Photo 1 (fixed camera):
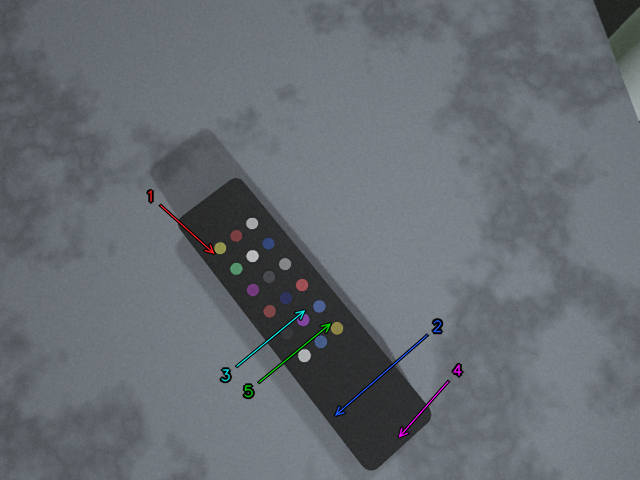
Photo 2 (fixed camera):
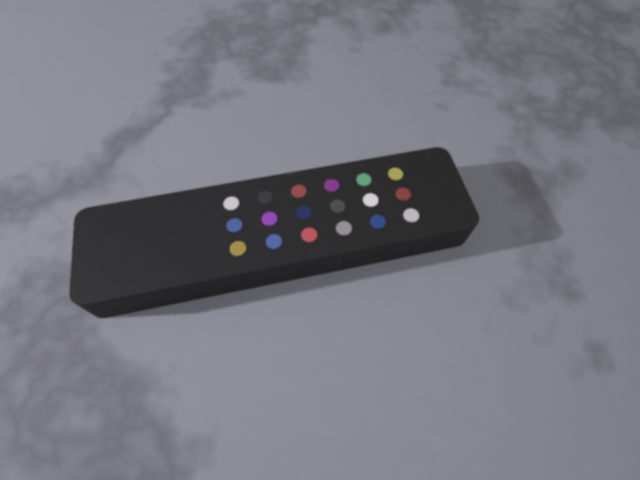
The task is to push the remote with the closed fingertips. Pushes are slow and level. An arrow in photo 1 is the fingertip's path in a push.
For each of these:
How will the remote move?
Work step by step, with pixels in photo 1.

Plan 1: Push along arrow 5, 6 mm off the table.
Center of mass: (299, 314)
Path: (259, 382) to (329, 324)
Looking along the push, its line passes 16 mm right of the center of mass.
Pushing on the right turns it counterclockwise.
Answer: It slides, and turns counterclockwise by about 25° (seen from above).
